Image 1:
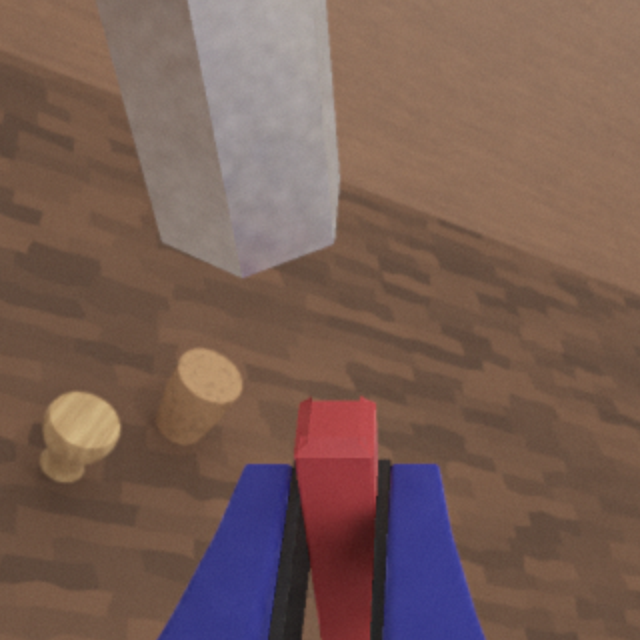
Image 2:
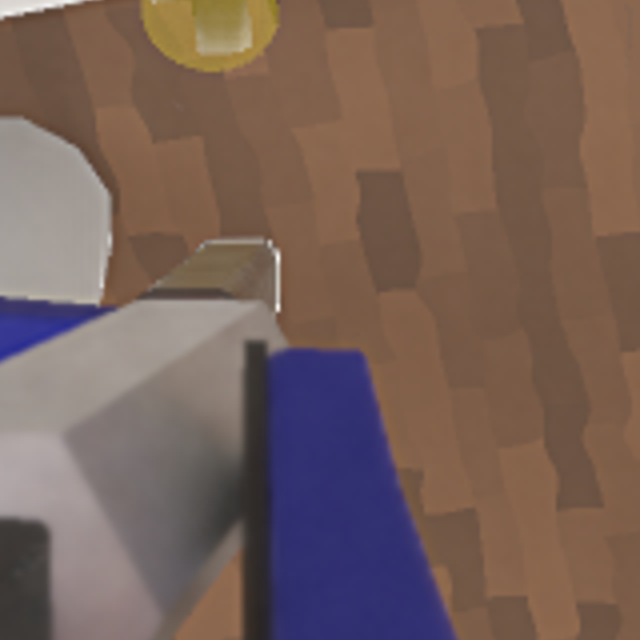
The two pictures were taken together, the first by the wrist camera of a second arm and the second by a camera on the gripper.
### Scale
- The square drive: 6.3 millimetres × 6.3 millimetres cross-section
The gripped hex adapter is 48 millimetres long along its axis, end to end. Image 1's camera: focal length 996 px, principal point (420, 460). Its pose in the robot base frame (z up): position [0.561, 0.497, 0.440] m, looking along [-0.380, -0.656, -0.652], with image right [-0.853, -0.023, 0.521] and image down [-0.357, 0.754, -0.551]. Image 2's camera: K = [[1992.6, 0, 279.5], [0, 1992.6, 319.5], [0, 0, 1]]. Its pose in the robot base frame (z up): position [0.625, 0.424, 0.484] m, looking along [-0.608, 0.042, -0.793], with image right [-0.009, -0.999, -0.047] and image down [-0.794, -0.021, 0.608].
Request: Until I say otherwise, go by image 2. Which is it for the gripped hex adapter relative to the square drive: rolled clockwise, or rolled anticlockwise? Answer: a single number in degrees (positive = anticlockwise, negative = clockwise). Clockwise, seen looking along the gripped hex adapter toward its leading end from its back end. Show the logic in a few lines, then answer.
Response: Across its leading end, its midline runs from (203, 512) to (203, 299)
Matched to the square drive, that would run from (204, 512) to (201, 299)
So it's rolled about 1° clockwise
So: -1
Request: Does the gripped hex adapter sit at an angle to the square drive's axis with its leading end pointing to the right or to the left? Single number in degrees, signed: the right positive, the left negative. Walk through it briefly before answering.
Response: Leading end at (203, 406)
30 mm back along its center line: (80, 508)
If it were straight, that would be at (143, 508)
The difference has a component of 63.2 px to the left
At about 22.64 px/mm, that's 63.2 / 22.64 = 2.8 mm
Its back end leans asin(2.8 / 30) = 5° that way, so its leading end points to the right
So: 5
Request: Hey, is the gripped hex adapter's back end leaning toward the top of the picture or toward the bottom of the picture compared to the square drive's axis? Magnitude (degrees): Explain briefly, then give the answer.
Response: Leading end at (203, 406)
30 mm back along its center line: (80, 508)
If it were straight, that would be at (143, 508)
The difference has a component of 1.6 px toward the bottom of the picture
At about 22.41 px/mm, that's 1.6 / 22.41 = 0.1 mm
Its back end leans asin(0.1 / 30) = 0° that way
So: 0°
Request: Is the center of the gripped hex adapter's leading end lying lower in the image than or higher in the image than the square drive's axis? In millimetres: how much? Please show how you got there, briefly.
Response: Leading end at (203, 406), square drive at (89, 462)
Gap along the axis ≈ 13.4 mm
Pushed straight on, it lands at (221, 376)
Its miss has a component of 86.9 px toward the top of the picture
Scale that way ≈ 15.04 px/mm
Offset = 86.9 / 15.04 = 5.8 mm
So: 5.8 mm higher
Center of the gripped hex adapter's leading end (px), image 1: (254, 212)
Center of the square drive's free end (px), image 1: (334, 418)
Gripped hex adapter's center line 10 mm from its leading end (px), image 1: (234, 97)
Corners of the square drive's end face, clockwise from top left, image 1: (304, 395), (368, 395), (365, 443), (299, 443)
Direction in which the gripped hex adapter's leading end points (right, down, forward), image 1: [0.00, 0.58, 0.82]
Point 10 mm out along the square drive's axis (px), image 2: (65, 490)
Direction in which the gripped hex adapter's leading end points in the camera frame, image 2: [0.14, -0.11, 0.98]
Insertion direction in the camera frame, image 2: [0.05, -0.11, 0.99]
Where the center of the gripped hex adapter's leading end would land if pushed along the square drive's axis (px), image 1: (273, 344)
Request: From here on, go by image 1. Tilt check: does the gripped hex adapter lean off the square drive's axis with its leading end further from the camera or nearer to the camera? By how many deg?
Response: 5° further
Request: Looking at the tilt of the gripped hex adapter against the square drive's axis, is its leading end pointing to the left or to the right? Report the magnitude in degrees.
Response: 1° right
